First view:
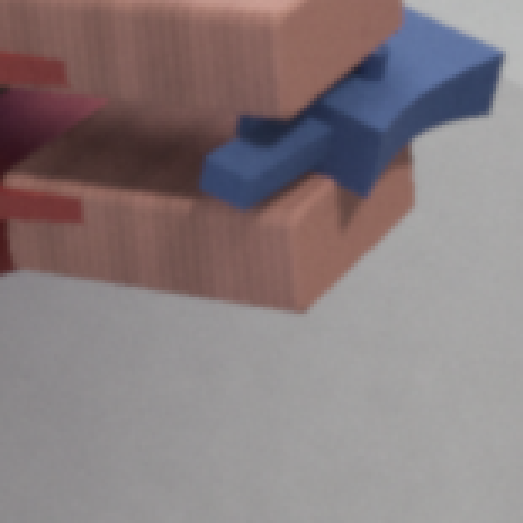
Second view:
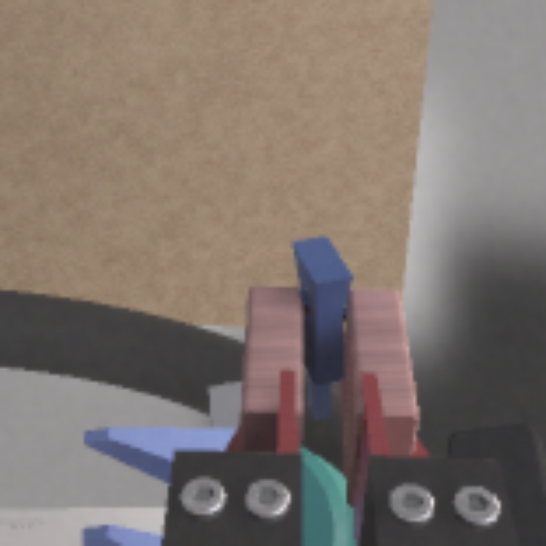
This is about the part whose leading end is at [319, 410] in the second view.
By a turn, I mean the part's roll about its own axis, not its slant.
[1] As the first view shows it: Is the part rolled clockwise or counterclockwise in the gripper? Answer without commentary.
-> Clockwise
